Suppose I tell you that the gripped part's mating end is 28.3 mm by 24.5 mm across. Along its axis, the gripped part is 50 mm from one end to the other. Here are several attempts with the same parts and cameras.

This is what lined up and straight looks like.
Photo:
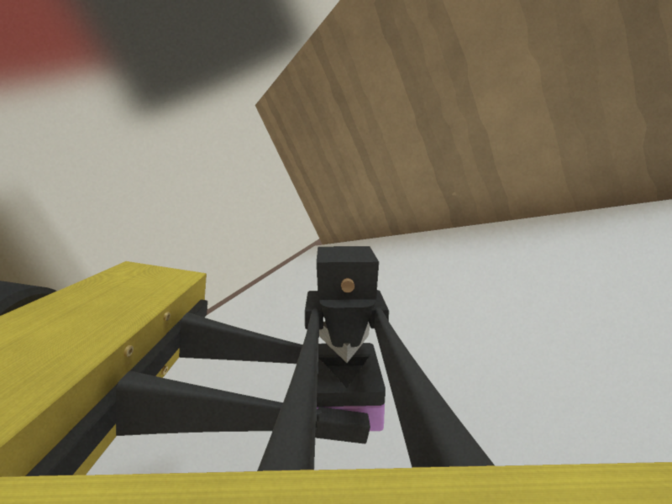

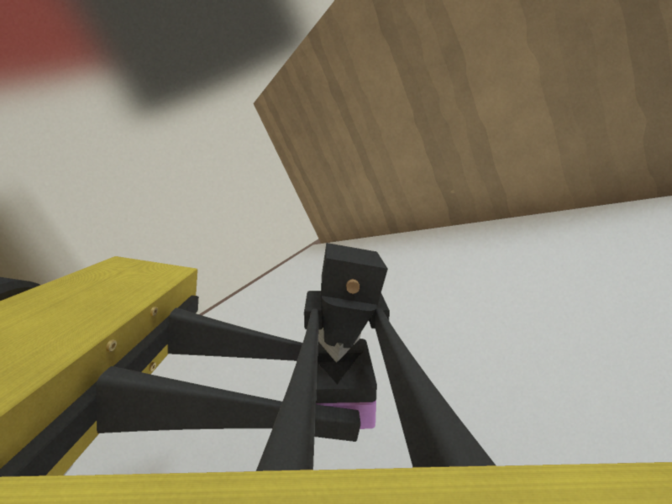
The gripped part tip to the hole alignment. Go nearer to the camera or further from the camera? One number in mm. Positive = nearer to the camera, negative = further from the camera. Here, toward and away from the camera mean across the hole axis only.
3.3
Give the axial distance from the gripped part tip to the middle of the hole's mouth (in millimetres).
7.5

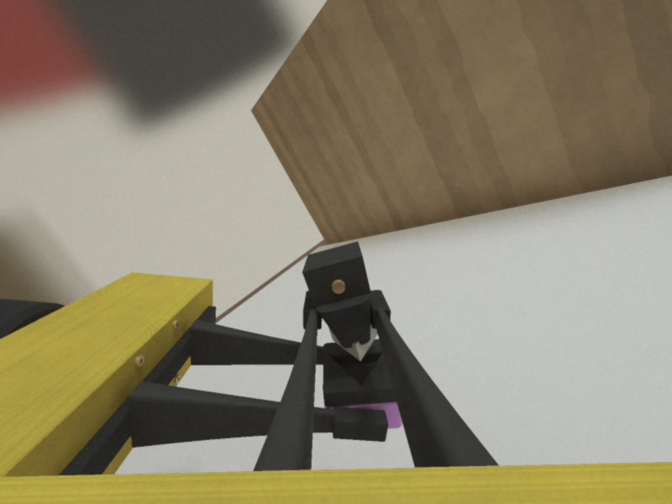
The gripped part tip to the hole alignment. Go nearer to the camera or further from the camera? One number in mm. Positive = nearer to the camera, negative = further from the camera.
2.2
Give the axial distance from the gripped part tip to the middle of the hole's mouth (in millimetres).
9.9

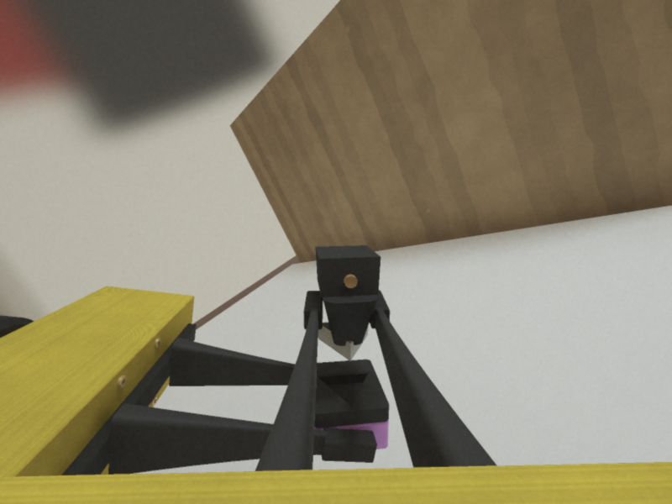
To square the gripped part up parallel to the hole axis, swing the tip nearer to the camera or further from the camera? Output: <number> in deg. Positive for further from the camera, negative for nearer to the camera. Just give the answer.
0
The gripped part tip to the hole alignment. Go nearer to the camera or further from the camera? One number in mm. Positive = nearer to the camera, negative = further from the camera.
0.0
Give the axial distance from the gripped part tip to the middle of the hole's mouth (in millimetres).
22.2

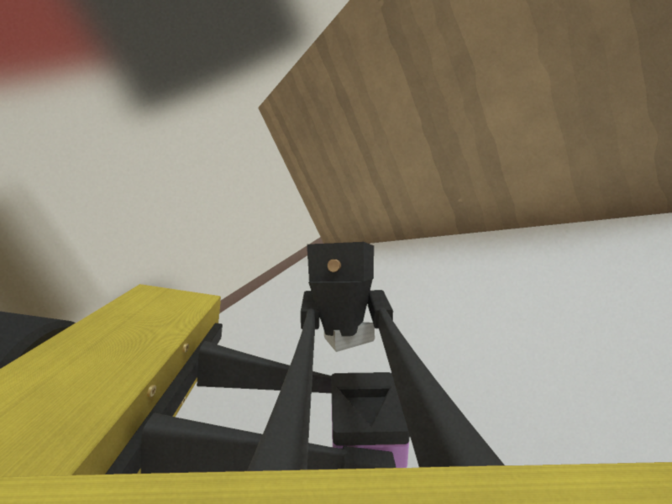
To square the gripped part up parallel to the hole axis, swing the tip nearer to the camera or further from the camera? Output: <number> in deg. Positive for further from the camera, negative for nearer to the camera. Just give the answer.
18
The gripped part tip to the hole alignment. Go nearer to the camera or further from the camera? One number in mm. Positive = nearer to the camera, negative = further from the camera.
-1.2
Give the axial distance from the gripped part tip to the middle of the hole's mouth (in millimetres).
33.3

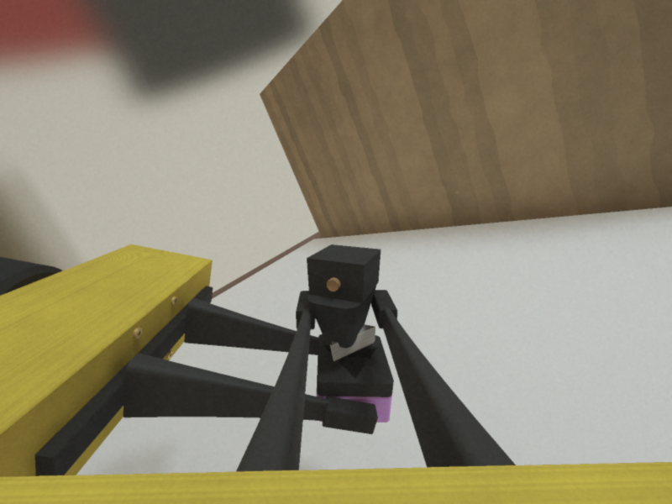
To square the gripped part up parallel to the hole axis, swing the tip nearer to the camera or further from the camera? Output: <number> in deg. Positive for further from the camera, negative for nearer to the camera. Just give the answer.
1
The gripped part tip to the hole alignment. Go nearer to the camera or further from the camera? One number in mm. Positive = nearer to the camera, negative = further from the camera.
-1.3
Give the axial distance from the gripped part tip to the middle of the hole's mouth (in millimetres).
7.2

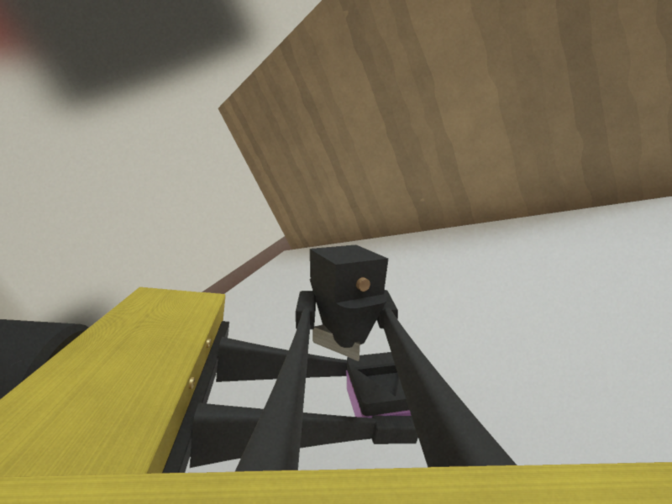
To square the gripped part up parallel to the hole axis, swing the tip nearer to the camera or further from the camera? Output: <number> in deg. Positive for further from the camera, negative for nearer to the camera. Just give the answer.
1
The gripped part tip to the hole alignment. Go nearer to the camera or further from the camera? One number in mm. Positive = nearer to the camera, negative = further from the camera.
-16.3
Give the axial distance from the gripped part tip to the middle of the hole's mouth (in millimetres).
28.2

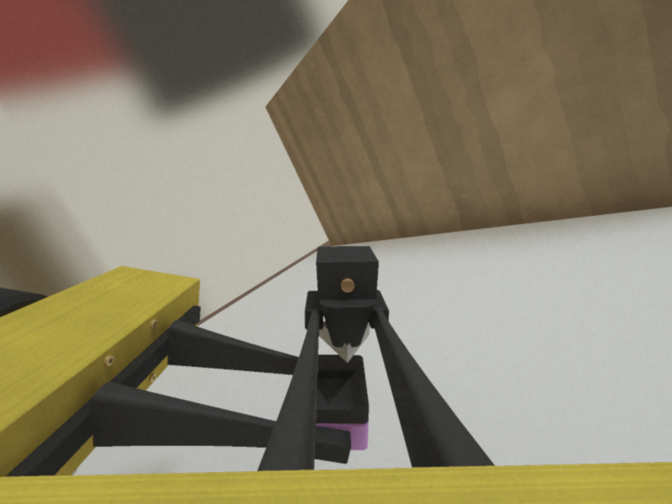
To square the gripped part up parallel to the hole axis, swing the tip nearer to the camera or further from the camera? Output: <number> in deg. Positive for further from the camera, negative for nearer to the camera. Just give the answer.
0
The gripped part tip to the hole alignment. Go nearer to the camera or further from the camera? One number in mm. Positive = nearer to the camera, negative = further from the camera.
6.3
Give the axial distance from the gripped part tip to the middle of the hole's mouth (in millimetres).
15.9
